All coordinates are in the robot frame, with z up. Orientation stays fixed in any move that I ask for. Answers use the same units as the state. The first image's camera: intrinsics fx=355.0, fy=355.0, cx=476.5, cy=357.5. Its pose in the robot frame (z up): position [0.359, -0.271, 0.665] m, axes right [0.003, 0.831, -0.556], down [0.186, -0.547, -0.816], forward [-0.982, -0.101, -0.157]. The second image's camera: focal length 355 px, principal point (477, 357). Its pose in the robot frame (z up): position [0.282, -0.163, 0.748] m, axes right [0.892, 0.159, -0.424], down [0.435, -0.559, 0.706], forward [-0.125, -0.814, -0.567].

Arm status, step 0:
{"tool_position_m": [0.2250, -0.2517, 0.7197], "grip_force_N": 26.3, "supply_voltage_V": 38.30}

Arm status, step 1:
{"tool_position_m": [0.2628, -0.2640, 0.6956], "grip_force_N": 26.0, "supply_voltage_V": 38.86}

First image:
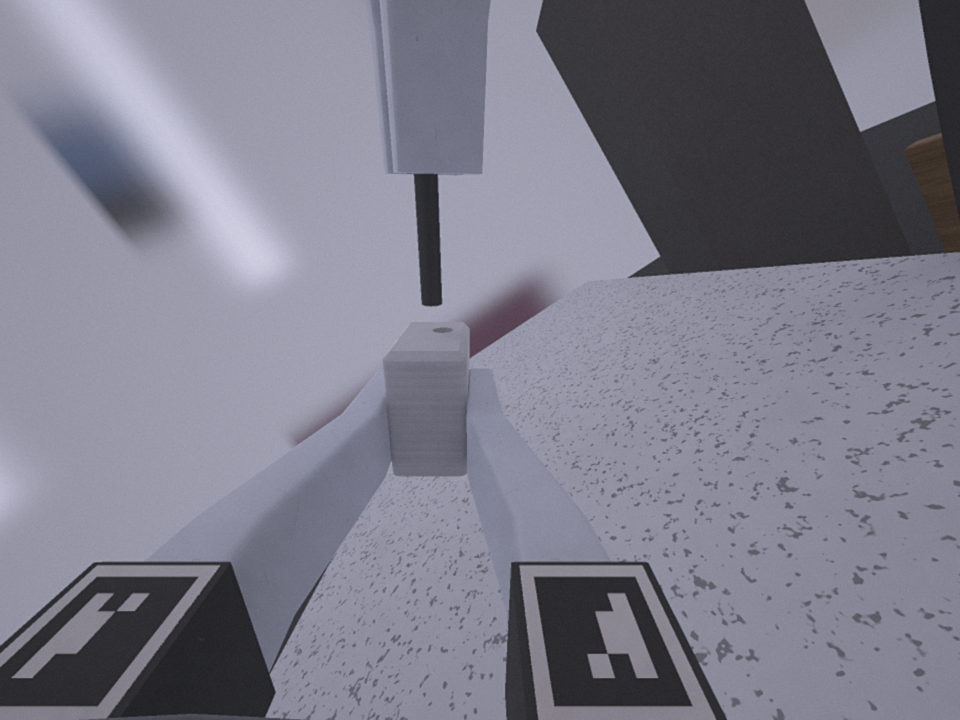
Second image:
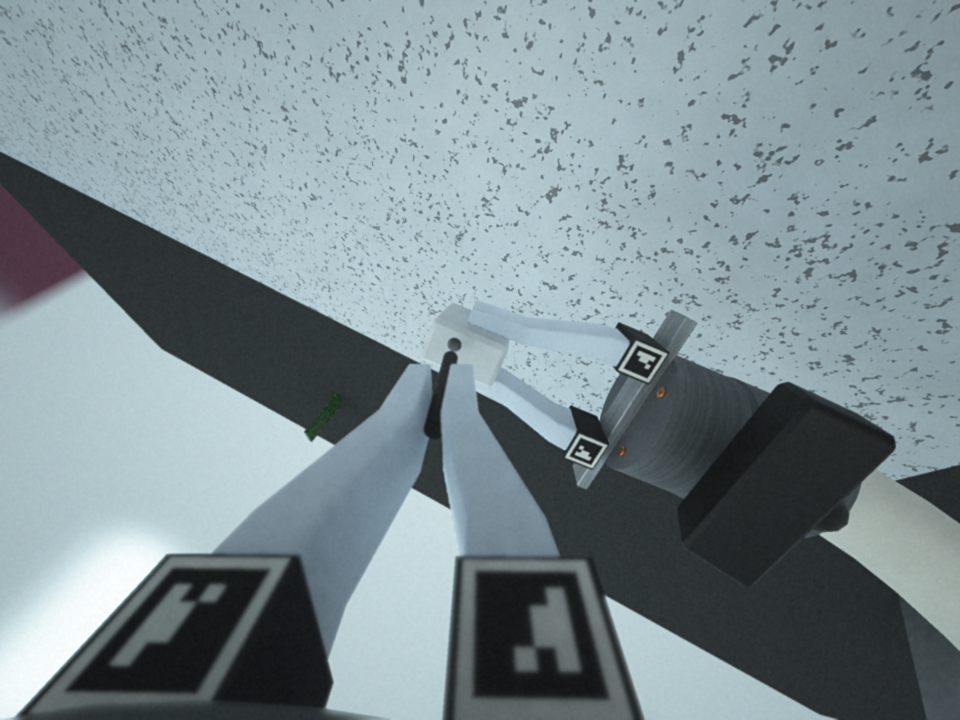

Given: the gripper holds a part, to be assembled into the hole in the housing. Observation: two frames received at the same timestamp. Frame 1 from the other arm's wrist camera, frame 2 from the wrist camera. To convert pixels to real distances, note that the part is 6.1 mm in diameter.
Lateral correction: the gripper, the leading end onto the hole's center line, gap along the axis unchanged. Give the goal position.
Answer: [0.2618, -0.2615, 0.6941]
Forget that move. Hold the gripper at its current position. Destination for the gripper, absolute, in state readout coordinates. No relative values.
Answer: [0.2628, -0.2640, 0.6956]
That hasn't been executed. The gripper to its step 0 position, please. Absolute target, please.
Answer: [0.2250, -0.2517, 0.7197]
